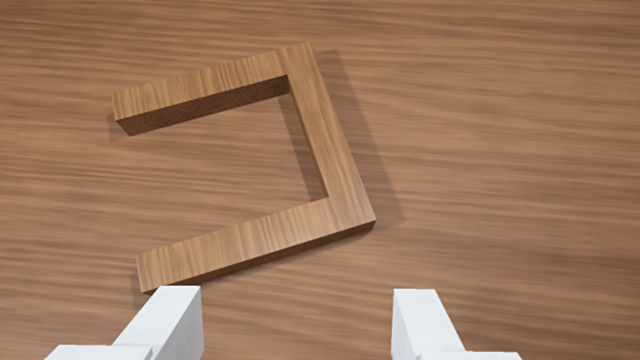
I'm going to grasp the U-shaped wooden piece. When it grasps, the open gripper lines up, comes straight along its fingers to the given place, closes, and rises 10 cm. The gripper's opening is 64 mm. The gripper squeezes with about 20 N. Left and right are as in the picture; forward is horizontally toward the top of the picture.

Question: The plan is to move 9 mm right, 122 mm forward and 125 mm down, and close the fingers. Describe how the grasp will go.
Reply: It's held firmly, and lifts cleanly.
